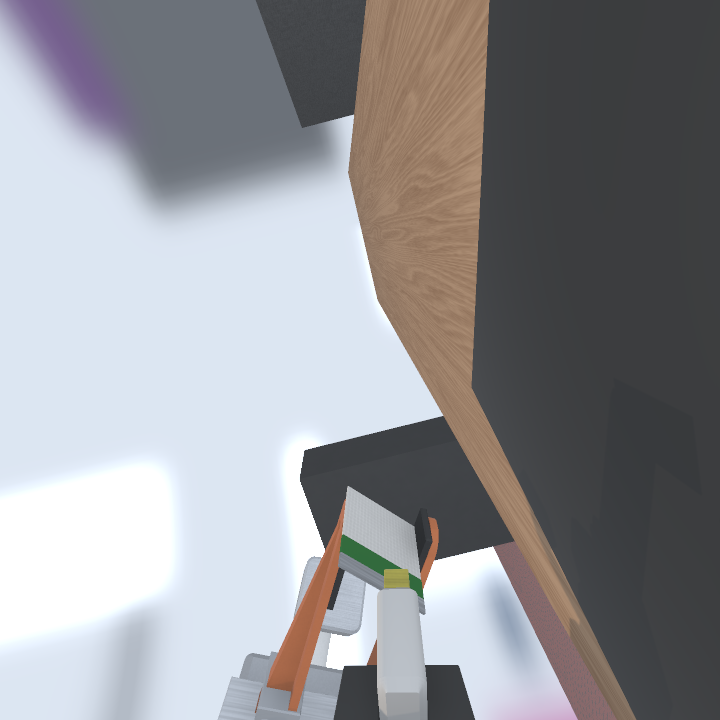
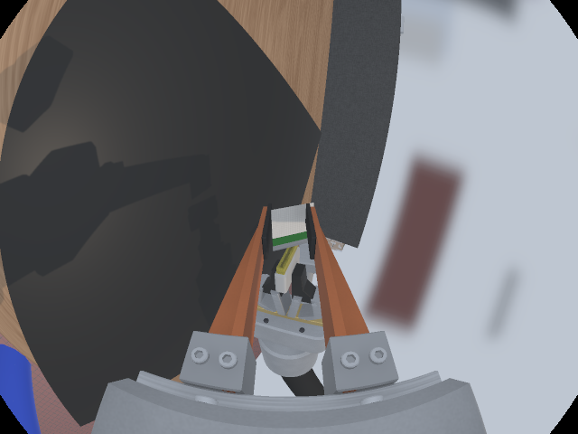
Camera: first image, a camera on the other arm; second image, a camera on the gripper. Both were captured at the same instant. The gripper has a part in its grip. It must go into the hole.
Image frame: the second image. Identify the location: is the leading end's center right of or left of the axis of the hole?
right
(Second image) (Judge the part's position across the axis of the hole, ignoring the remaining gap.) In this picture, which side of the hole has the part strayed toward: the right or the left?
It has strayed toward the right.
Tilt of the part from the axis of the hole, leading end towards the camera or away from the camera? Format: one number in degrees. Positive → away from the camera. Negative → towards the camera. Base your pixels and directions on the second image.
-1
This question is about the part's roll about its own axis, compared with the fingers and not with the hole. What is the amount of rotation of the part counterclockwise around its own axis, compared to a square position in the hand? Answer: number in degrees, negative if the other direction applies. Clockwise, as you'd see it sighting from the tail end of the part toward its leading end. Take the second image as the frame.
22
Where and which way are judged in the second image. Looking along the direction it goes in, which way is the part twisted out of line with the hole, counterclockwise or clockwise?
It's twisted 50° clockwise out of line.
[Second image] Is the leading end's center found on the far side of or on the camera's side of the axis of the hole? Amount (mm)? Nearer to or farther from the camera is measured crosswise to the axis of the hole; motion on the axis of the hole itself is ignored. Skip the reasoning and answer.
1 mm to the camera's side
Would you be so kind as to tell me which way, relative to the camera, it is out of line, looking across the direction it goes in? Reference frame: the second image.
Toward the camera
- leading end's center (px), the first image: x=382, y=590
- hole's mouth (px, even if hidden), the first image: x=398, y=619
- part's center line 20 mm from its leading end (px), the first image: x=381, y=531
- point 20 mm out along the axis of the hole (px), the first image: x=395, y=551
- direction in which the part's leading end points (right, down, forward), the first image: [-0.03, 0.33, -0.94]
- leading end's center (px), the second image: x=292, y=246
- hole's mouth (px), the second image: x=287, y=253
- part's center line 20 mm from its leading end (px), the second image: x=293, y=221
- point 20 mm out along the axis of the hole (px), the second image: x=287, y=230
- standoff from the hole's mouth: 8 mm
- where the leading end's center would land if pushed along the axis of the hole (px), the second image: x=292, y=254
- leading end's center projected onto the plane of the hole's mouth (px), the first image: x=383, y=619
